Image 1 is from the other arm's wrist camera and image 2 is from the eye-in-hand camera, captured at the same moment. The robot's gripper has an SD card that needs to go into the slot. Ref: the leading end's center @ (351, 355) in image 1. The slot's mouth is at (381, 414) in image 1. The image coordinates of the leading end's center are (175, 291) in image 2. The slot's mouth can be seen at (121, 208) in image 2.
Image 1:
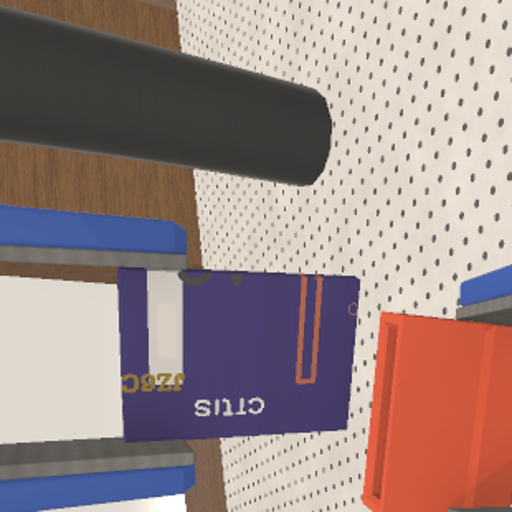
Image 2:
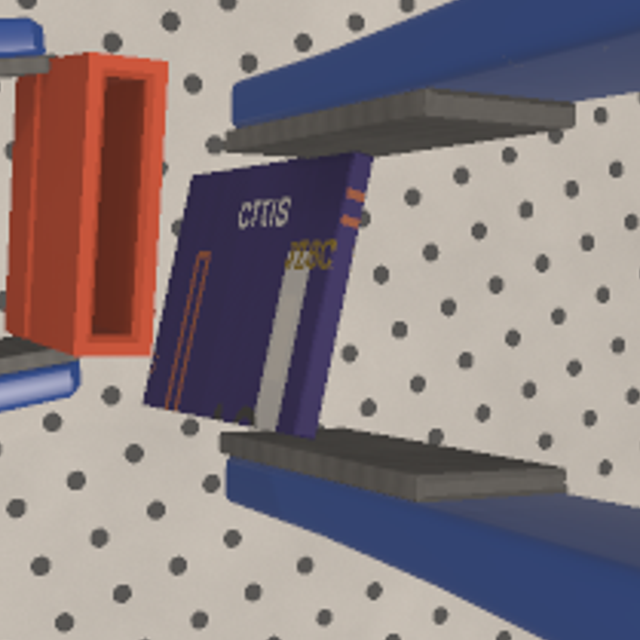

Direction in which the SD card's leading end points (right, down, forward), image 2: [-0.47, -0.04, 0.88]
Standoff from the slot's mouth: 3.8 mm
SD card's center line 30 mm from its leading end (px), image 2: (322, 294)

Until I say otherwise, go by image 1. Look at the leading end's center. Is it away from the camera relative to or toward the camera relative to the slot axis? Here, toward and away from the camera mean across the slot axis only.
Away

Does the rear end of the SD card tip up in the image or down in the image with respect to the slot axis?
Down

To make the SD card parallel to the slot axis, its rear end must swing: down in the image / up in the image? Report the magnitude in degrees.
Up, 5°
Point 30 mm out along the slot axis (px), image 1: (169, 407)
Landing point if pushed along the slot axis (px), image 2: (159, 288)
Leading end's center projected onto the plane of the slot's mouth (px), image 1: (375, 357)

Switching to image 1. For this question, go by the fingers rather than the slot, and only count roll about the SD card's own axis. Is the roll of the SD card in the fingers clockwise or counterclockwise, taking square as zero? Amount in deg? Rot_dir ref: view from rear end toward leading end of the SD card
Clockwise, 12°
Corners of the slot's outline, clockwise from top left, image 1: (384, 326), (395, 329), (378, 502), (367, 493)

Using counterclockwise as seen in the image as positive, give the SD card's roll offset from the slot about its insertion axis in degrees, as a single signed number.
-12

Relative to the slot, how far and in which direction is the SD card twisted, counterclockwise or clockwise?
It's twisted 12° clockwise.
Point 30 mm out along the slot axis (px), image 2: (261, 221)

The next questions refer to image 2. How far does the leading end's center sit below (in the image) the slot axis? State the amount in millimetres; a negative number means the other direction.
7.6

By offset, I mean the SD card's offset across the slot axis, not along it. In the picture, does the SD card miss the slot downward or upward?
It misses downward in the picture.

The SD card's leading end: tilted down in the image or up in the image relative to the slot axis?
Down

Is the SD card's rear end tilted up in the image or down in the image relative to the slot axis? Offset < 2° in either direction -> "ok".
Up
